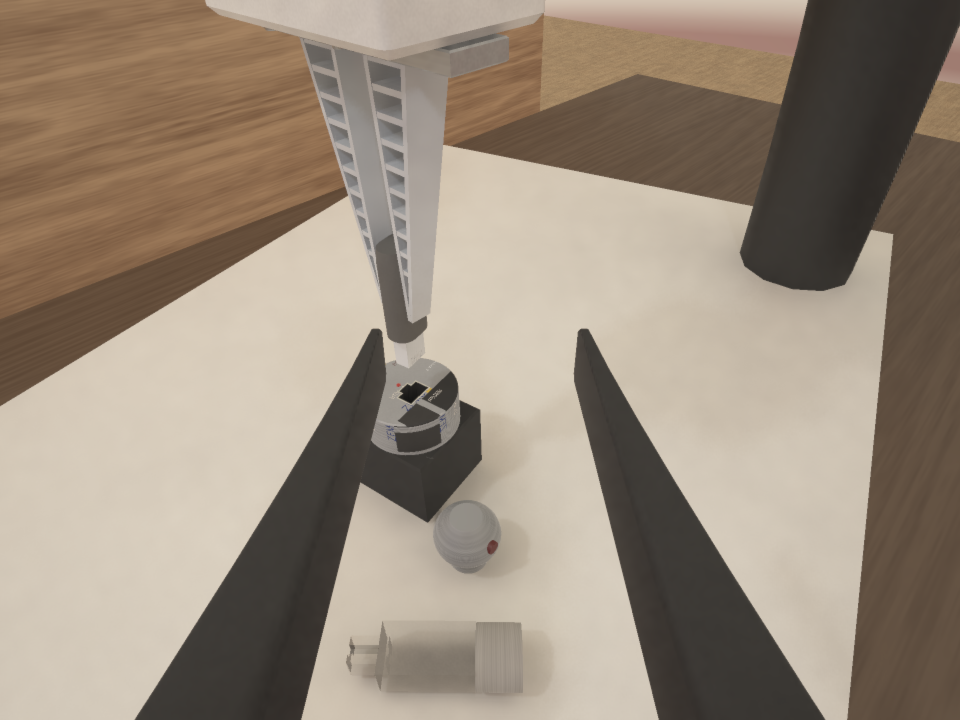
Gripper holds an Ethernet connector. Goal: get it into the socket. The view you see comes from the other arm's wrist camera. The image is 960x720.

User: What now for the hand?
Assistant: Move the Ethernet connector 1 mm left and 1 mm toward the camera. Then guide it straight in.

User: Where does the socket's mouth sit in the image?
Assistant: (413, 392)

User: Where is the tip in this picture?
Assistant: (411, 358)

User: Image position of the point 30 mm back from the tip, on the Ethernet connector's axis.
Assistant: (403, 300)

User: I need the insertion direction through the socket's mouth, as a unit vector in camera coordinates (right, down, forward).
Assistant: [0.02, 0.76, 0.65]

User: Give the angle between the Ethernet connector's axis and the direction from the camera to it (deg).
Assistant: 50 degrees

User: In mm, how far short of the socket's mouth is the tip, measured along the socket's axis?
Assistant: 19 mm

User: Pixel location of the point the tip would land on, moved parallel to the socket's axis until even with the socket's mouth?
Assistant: (415, 390)
